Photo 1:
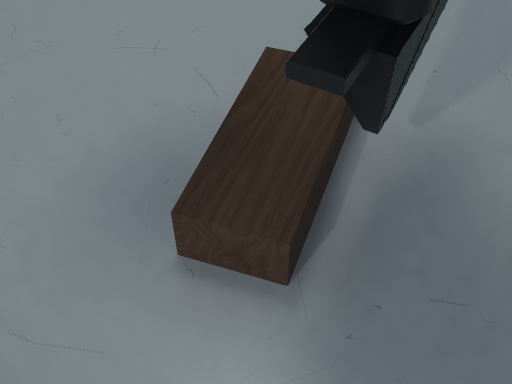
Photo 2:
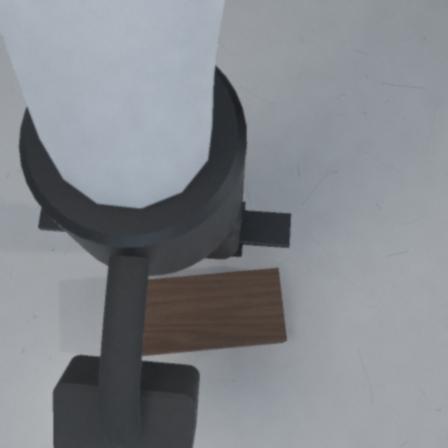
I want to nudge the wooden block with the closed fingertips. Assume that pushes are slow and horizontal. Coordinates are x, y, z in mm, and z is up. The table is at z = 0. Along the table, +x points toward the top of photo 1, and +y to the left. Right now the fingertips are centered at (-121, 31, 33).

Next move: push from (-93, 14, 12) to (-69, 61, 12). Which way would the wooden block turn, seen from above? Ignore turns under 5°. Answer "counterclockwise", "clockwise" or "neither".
counterclockwise
